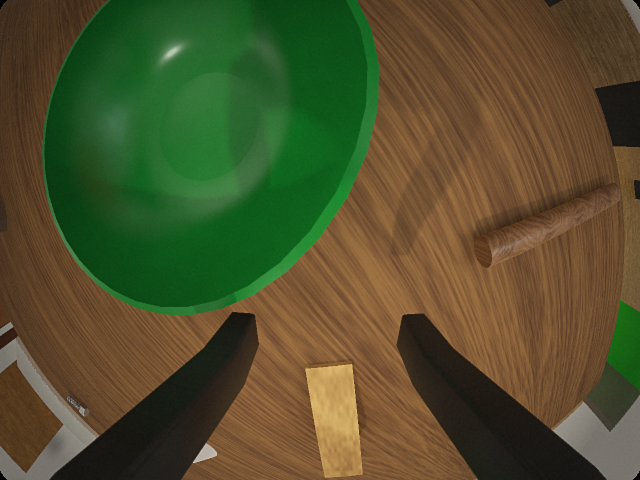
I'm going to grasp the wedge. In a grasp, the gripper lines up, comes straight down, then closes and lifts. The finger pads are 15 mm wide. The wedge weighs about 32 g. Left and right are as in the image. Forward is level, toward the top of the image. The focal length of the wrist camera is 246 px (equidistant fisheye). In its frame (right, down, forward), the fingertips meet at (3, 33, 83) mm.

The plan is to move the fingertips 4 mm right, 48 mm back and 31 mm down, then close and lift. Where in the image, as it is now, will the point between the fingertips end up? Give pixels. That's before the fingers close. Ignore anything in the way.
(333, 368)

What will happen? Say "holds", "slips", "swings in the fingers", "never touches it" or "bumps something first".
never touches it

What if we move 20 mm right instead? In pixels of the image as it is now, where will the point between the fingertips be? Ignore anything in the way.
(384, 332)

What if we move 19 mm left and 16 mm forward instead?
(271, 293)
